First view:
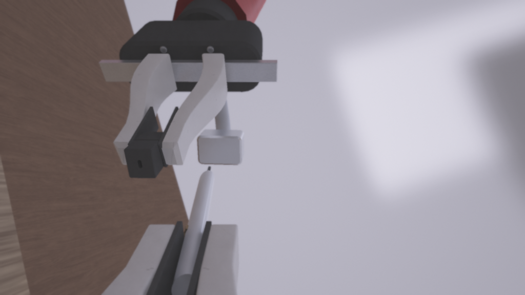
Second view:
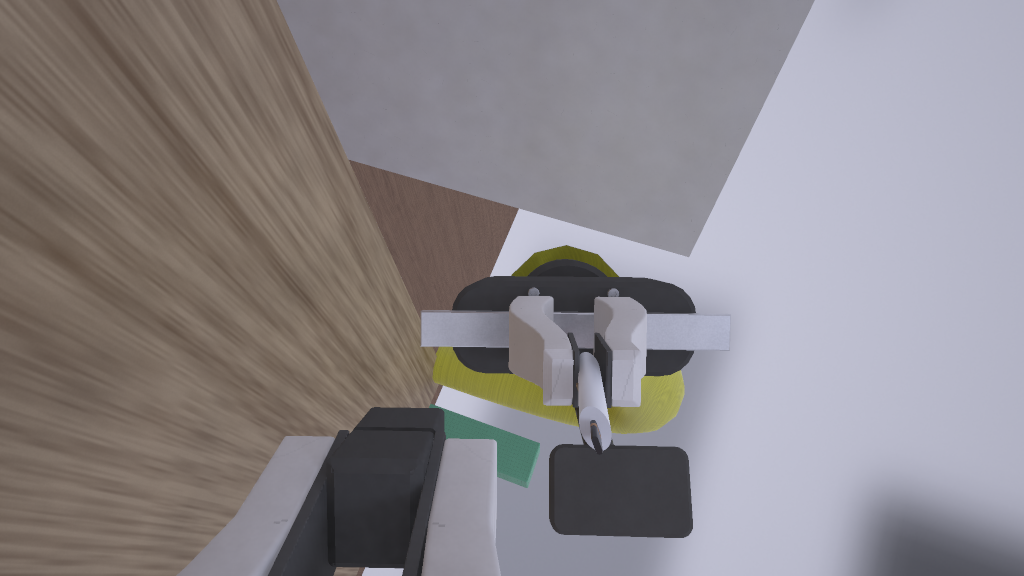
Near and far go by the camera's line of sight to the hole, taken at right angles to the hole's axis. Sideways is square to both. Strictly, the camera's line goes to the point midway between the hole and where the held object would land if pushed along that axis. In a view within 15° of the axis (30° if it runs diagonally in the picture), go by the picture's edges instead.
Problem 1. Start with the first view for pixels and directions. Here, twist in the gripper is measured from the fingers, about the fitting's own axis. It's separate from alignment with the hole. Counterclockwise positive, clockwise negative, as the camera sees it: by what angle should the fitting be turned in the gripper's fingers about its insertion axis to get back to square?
21°

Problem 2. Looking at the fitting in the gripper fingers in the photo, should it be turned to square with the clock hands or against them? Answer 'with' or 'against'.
against

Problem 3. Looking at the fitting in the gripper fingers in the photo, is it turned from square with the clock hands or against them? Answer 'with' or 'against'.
with

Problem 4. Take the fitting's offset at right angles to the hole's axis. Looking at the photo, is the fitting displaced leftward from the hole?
No

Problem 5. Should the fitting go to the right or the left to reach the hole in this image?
The left

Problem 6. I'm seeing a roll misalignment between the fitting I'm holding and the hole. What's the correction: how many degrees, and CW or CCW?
22° CCW

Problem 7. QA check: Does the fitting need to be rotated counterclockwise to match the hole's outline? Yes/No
Yes

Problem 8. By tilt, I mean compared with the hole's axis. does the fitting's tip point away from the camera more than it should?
yes

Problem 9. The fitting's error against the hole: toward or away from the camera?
Toward

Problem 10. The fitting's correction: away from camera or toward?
Away from the camera.

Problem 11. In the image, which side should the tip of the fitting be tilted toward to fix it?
Right

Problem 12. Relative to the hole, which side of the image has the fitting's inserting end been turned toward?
Left

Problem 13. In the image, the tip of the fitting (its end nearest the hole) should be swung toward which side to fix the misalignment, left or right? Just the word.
right
